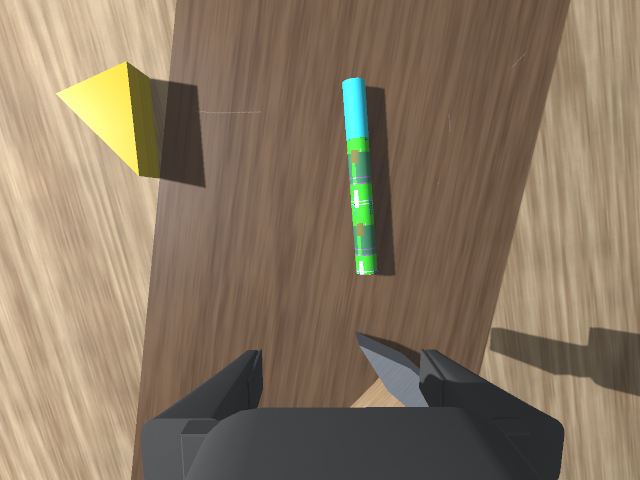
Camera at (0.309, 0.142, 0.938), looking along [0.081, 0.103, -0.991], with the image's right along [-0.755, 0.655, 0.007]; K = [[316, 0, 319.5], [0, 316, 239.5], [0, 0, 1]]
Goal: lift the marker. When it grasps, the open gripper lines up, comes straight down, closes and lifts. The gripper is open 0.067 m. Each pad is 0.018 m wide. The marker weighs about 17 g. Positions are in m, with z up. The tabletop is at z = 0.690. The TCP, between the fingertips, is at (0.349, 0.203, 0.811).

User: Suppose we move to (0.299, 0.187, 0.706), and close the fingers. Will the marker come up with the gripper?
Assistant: No.

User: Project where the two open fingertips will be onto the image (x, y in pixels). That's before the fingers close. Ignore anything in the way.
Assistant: (322, 235) and (413, 235)

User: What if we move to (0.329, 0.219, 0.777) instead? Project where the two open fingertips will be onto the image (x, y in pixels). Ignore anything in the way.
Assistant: (321, 332) and (446, 332)

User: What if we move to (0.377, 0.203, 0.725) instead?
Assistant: (254, 327) and (349, 327)

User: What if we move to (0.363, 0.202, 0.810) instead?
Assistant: (238, 385) and (393, 384)
